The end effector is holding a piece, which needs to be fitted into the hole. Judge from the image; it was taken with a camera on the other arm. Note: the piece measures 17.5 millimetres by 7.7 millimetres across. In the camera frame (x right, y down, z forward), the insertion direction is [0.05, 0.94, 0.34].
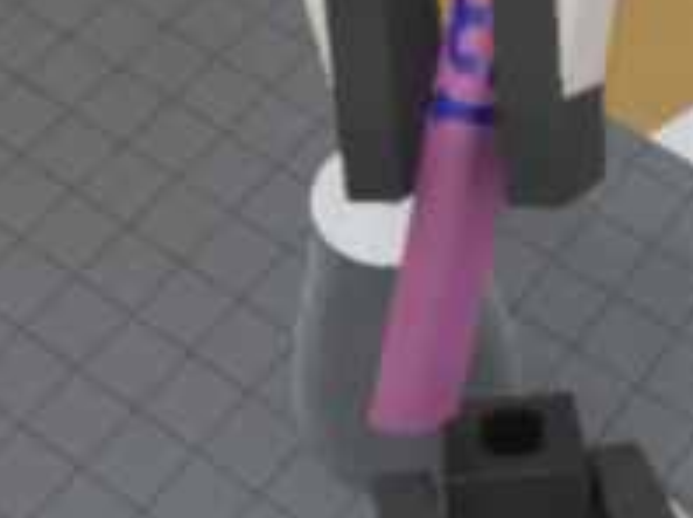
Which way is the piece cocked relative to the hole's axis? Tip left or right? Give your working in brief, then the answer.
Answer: Tip at (415, 414)
50 mm back along its center line: (488, 55)
If it were straight, that would be at (379, 47)
The difference has a component of 107.6 px right
At about 7.87 px/mm, that's 107.6 / 7.87 = 13.7 mm
Its tail end leans asin(13.7 / 50) = 16° that way, so its tip points left
Answer: left

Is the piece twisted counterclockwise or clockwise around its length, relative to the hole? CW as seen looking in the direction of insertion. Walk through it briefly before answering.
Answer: Across its tip, its midline runs from (391, 405) to (439, 423)
Matched to the hole, that would run from (387, 409) to (442, 419)
So it's rolled about 26° clockwise
Answer: clockwise

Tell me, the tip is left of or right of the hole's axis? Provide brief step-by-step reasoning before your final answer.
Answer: Tip at (415, 414), hole at (511, 431)
Gap along the axis ≈ 3.5 mm
Pushed straight in, it lands at (417, 437)
Its miss has a component of 95.0 px left
Scale that way ≈ 7.12 px/mm
Offset = 95.0 / 7.12 = 13.3 mm
Answer: left

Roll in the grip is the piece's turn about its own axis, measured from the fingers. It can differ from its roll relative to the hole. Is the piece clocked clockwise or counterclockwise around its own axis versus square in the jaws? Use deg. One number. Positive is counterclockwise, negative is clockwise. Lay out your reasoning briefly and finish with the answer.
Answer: Across its tip, its midline runs from (391, 405) to (439, 423)
Square in the fingers, that would run from (390, 406) to (439, 423)
So it's rolled about 2° clockwise
Answer: -2
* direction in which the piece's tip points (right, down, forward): [-0.22, 0.93, 0.30]
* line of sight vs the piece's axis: 70 degrees
